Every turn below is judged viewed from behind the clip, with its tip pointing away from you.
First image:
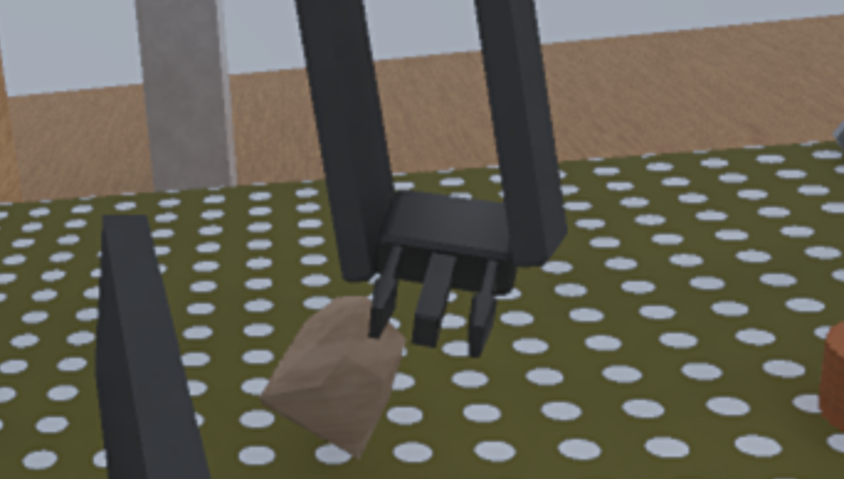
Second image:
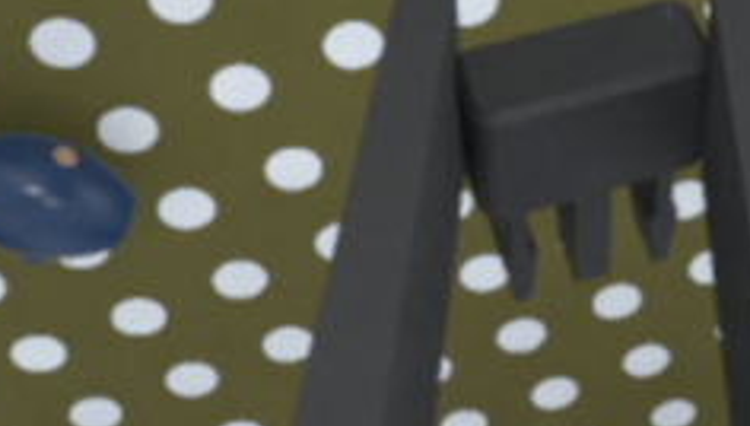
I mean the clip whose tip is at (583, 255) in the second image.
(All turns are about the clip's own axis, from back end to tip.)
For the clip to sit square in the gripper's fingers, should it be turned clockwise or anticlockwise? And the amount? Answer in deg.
19° clockwise
